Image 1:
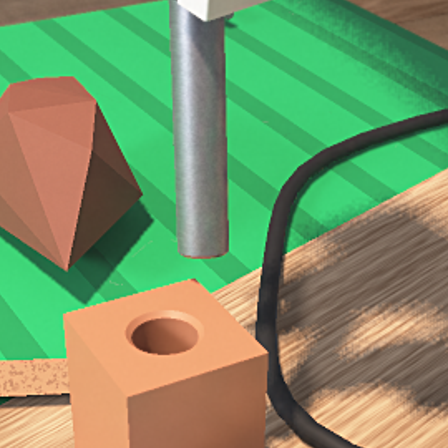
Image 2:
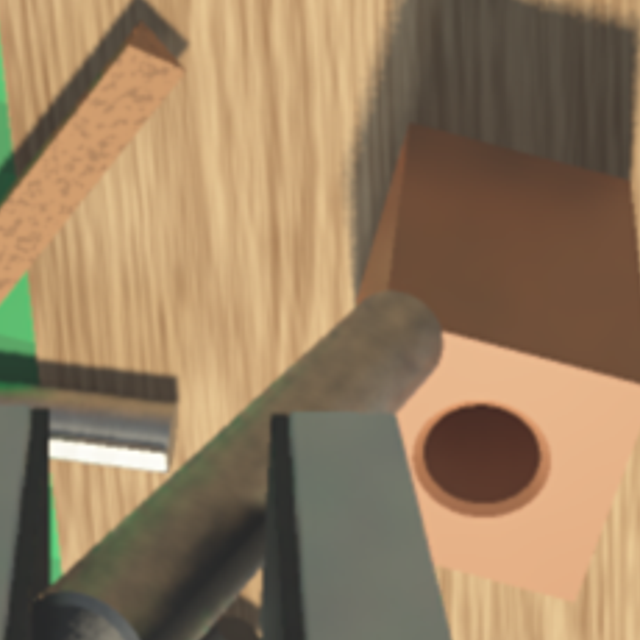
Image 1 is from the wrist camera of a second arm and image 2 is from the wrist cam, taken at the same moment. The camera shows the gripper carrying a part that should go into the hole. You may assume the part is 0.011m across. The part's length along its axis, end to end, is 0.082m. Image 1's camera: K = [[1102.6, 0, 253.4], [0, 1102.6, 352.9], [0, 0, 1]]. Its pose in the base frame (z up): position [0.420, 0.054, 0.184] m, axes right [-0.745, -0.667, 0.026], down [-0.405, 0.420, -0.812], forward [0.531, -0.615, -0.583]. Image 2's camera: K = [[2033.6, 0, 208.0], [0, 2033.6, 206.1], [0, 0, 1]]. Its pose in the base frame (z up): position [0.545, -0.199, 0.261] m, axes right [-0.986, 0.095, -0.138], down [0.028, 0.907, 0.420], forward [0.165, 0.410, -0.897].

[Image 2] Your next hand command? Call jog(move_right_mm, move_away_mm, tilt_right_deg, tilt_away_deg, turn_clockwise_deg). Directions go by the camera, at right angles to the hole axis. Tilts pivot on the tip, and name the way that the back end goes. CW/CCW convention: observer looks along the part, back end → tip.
jog(10.4, 18.8, 14, 10, 0)
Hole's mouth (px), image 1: (165, 331)
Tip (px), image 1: (203, 253)
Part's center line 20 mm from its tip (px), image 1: (200, 159)
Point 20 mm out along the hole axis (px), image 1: (162, 245)
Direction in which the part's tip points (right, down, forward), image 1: [0.01, 0.95, 0.32]
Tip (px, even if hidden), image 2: (396, 337)
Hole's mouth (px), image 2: (481, 459)
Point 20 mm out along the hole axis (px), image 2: (478, 559)
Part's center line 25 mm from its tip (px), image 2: (324, 411)
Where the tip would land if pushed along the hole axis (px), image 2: (399, 309)
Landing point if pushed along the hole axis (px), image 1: (203, 279)
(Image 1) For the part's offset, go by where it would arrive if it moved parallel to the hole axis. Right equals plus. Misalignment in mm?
8 mm
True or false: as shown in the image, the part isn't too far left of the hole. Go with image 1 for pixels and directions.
True
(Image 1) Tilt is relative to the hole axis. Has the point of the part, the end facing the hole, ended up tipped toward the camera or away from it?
Toward the camera
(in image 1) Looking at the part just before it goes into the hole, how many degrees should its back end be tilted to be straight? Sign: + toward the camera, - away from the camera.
+17°
